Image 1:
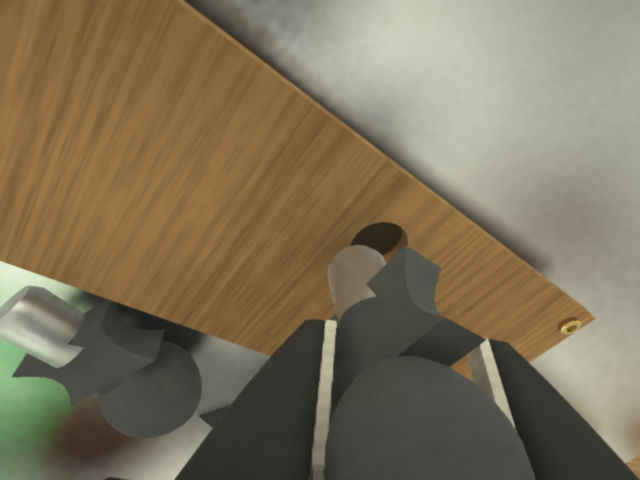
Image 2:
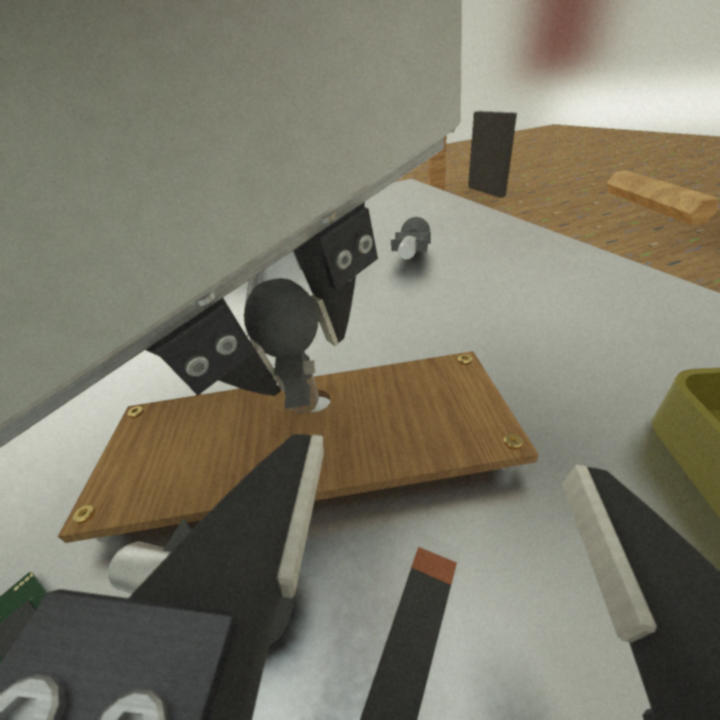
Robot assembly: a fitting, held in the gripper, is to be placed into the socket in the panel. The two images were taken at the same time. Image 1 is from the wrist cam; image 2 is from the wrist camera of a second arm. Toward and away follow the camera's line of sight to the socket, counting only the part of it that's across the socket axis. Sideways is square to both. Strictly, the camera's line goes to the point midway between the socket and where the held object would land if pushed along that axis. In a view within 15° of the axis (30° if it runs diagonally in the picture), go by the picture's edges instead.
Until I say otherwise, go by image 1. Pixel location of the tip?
(354, 264)

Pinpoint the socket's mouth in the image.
(378, 247)

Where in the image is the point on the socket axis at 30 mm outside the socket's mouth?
(437, 380)

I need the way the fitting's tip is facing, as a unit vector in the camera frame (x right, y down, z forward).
[-0.13, -0.58, 0.80]

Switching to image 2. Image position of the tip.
(304, 404)

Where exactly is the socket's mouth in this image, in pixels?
(314, 400)

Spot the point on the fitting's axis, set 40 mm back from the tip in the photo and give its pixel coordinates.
(279, 308)

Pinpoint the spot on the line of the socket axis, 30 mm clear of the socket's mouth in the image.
(298, 335)

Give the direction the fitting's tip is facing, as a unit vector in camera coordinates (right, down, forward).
[0.09, 0.79, 0.61]

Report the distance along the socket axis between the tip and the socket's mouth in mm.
3.0 mm

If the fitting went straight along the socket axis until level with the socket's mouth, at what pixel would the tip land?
(305, 410)

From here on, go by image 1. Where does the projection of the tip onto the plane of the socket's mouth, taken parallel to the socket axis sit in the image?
(351, 254)

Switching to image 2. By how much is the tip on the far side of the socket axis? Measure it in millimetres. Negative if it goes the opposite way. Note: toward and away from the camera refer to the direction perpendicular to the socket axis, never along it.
-3.9

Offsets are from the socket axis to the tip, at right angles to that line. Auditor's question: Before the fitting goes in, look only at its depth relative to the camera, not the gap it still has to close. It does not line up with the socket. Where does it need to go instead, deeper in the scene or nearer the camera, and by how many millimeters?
Deeper in the scene, 3.9 mm

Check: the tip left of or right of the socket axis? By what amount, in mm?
Left, 4.2 mm

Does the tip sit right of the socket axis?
No

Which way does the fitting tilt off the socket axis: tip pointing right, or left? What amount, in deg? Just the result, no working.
0°
